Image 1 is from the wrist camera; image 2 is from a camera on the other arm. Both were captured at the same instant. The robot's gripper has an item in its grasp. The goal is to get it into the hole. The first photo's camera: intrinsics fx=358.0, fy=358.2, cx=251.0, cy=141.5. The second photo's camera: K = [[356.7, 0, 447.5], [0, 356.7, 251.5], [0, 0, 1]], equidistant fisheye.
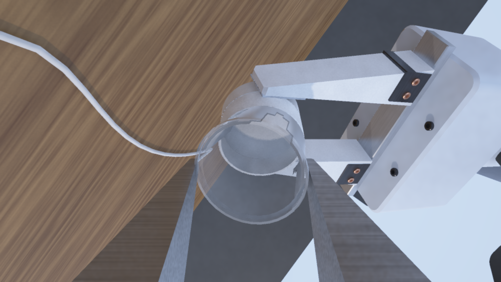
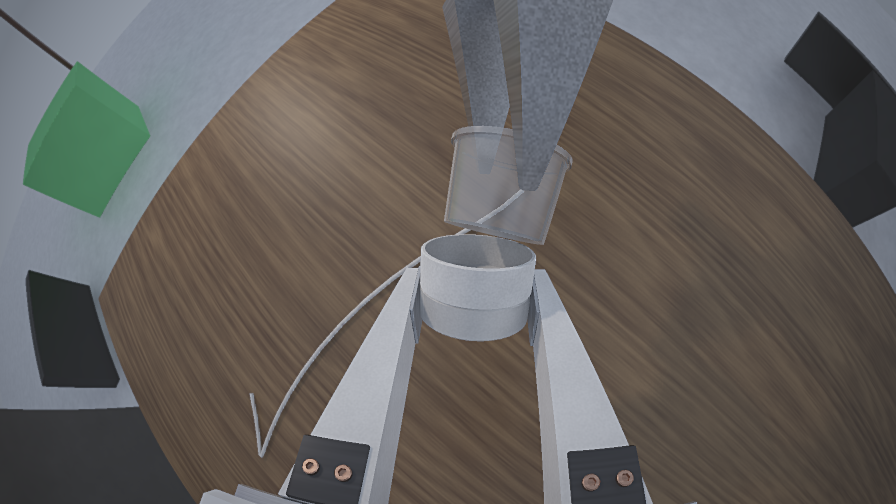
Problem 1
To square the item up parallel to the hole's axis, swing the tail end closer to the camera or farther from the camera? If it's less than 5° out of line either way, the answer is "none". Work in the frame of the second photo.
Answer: closer
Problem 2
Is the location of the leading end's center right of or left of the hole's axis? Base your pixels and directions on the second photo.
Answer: right
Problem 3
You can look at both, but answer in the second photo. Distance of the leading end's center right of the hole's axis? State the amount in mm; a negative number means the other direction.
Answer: 4.4
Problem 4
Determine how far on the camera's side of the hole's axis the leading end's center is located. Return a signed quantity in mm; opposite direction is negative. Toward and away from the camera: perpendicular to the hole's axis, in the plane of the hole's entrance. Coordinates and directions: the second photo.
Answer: 0.2
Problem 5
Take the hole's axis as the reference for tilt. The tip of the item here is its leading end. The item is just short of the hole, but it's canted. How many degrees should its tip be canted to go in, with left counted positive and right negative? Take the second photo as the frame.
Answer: -8°
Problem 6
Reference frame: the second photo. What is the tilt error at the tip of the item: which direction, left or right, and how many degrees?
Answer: Left, 8°
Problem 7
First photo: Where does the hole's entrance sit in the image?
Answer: (261, 143)
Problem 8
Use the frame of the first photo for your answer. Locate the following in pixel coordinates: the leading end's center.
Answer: (265, 144)
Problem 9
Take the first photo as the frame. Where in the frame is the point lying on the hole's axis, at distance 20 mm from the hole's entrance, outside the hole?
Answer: (262, 173)
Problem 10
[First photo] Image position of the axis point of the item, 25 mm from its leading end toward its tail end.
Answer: (251, 170)
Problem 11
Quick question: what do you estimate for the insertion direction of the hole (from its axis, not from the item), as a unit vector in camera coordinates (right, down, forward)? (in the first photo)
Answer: [0.00, -0.59, 0.81]
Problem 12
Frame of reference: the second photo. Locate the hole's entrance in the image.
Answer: (478, 249)
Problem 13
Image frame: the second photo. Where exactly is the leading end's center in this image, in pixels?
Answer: (493, 233)
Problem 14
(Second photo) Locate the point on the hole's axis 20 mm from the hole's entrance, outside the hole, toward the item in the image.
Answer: (483, 189)
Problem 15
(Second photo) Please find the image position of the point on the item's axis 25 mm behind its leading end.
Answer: (509, 160)
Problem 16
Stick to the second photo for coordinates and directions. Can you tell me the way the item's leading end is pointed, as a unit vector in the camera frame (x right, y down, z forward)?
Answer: [-0.23, 0.97, 0.03]
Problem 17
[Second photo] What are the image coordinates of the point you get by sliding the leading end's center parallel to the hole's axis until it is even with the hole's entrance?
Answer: (492, 250)
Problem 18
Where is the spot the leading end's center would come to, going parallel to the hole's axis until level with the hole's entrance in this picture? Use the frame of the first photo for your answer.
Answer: (265, 136)
